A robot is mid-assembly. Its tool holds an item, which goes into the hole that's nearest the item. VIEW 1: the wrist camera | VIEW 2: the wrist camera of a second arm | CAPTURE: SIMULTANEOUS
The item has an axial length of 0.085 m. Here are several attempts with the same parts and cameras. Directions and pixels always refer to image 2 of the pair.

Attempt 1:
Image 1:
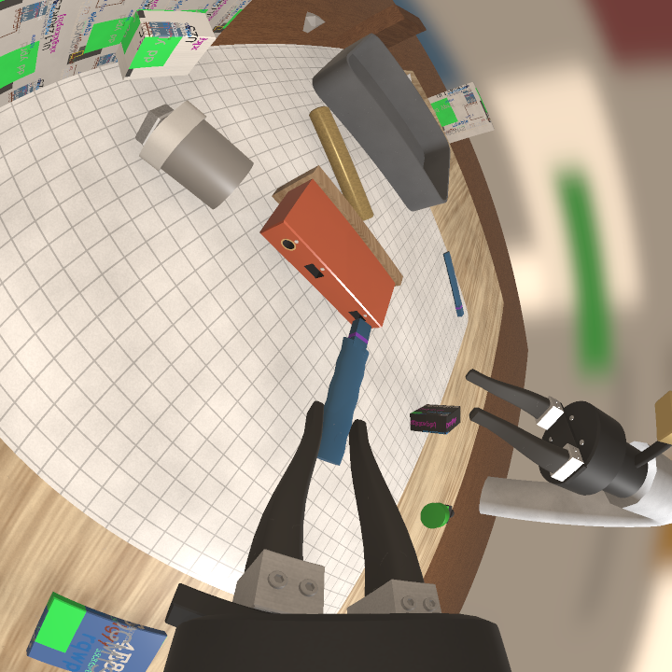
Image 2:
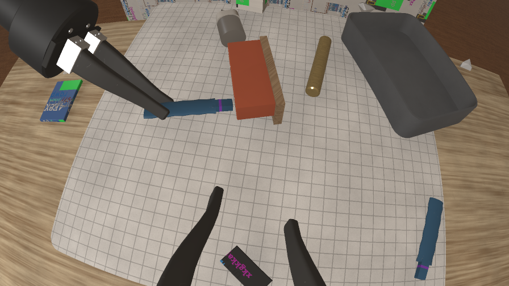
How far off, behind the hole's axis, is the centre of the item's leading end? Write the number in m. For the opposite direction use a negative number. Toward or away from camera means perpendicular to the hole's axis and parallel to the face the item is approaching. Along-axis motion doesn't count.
-0.0041

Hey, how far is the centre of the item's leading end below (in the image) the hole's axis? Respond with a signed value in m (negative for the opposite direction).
+0.0023

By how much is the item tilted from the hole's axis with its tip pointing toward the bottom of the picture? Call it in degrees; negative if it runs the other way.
+4

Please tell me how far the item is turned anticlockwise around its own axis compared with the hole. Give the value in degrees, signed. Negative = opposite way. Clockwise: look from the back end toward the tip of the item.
+13

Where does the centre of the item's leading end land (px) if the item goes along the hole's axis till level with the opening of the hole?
[235, 104]

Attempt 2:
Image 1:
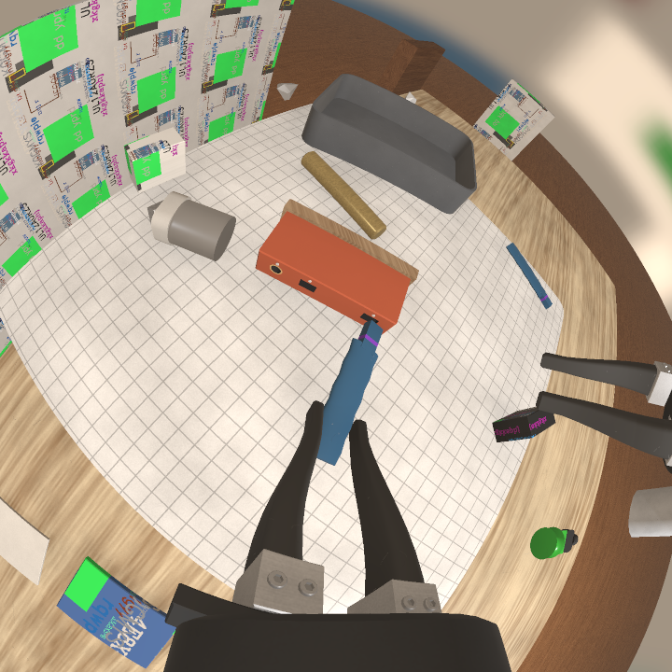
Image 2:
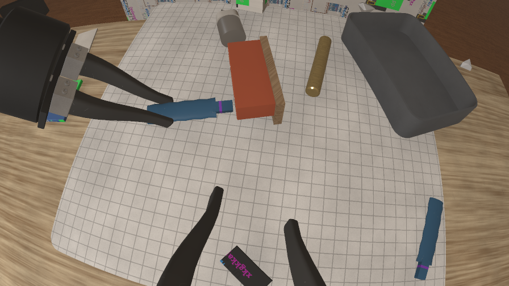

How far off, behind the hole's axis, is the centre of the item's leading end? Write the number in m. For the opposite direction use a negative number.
-0.0025

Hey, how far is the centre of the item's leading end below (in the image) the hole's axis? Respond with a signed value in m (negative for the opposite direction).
+0.0037

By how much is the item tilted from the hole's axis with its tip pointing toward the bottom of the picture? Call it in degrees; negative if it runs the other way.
+2

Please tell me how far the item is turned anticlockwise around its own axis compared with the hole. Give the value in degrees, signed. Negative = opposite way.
-16

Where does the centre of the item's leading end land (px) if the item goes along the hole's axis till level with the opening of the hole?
[235, 105]

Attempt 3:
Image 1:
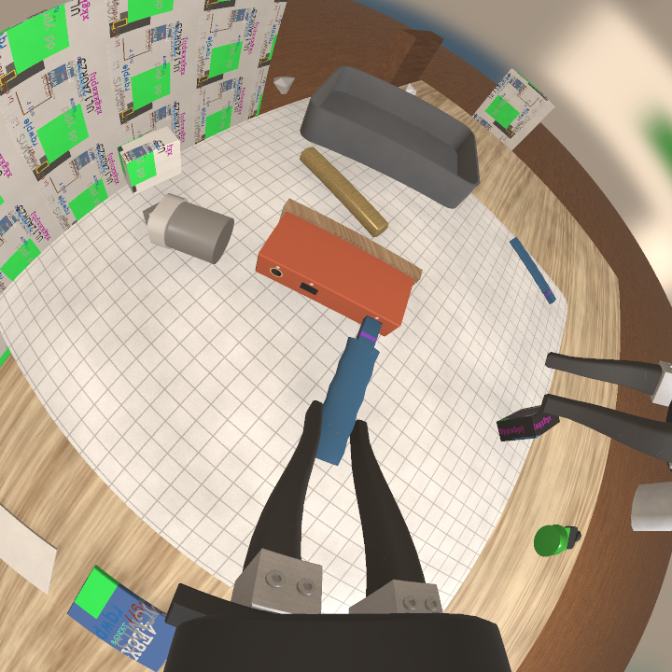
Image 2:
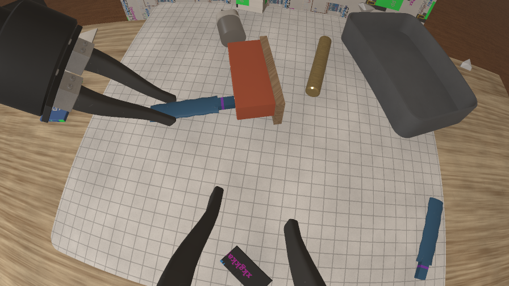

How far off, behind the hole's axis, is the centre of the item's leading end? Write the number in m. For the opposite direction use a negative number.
0.0000

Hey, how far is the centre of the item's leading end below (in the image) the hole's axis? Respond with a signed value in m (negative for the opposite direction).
0.0000

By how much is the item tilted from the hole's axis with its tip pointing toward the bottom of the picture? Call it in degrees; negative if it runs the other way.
0

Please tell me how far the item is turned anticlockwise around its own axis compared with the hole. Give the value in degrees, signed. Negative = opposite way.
0

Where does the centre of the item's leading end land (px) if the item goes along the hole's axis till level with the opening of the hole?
[234, 101]
